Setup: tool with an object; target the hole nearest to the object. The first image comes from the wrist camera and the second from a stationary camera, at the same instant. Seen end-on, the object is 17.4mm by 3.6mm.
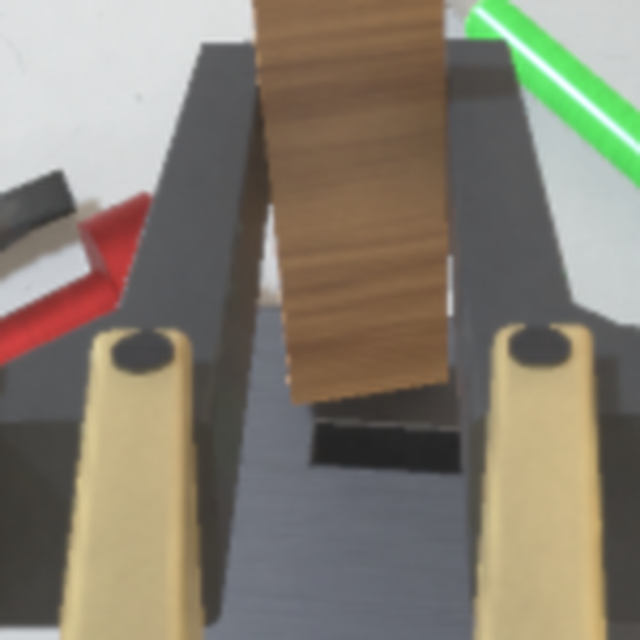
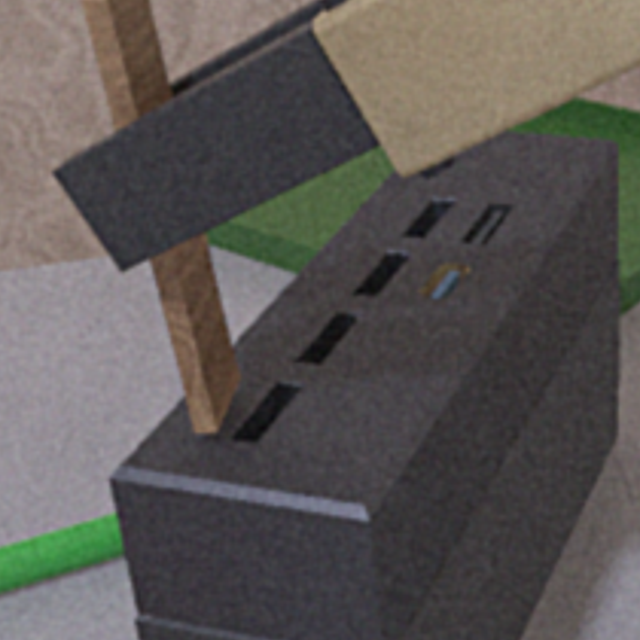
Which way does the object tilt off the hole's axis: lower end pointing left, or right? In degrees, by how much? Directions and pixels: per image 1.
left, 1°

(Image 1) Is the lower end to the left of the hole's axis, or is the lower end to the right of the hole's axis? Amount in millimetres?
left, 2.7 mm

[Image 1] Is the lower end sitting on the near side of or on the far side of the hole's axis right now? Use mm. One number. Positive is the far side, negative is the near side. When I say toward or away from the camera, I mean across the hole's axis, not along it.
7.0

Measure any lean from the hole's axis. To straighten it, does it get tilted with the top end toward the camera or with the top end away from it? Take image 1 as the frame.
Top toward

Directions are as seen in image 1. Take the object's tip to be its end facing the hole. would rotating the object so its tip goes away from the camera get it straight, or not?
yes

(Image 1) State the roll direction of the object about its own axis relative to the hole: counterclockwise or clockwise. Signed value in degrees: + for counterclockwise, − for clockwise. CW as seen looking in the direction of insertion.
14

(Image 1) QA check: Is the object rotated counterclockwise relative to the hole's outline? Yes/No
Yes

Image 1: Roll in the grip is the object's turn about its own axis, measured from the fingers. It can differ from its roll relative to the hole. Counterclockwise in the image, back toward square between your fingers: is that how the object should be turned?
No

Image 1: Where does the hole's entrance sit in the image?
[398, 447]

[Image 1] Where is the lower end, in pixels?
[367, 379]

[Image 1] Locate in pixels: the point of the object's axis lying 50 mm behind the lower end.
[352, 80]

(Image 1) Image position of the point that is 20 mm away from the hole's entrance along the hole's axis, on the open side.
[392, 358]

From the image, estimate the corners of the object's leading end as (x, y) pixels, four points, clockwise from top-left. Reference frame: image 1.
[288, 377], [442, 353], [448, 382], [292, 406]

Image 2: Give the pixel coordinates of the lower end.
[218, 405]

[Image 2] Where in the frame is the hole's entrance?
[266, 411]

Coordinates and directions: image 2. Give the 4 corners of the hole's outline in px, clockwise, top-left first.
[276, 381], [303, 384], [255, 443], [227, 438]

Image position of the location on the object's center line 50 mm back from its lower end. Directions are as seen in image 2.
[143, 107]

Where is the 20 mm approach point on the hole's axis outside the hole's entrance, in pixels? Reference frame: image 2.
[251, 301]

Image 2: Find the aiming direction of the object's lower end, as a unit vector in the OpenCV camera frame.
[0.13, 0.84, 0.53]

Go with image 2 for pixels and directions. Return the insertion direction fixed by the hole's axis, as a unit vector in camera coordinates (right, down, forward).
[0.04, 0.83, 0.56]

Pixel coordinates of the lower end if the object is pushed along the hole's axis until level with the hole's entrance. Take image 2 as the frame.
[220, 417]

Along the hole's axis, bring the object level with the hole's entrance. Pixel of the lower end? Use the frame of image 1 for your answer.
[368, 389]
